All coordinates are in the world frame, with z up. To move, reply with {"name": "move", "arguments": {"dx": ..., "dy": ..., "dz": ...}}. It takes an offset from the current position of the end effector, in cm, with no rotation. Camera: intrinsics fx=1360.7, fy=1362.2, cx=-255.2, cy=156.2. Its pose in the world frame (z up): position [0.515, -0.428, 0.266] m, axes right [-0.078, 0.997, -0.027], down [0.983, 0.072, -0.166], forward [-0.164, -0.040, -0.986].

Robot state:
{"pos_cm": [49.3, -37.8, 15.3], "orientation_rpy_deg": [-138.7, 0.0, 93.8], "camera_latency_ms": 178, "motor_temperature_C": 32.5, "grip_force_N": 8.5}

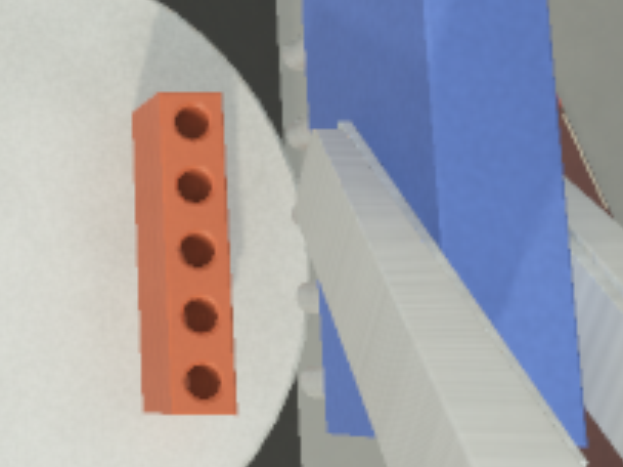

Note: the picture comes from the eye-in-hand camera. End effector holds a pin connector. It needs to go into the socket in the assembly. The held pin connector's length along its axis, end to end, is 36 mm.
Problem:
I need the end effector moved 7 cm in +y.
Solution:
{"name": "move", "arguments": {"dx": 0.0, "dy": 7.0, "dz": 0.0}}
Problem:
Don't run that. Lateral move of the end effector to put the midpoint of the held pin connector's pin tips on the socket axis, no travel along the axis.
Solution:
{"name": "move", "arguments": {"dx": 0.0, "dy": 0.0, "dz": 0.0}}
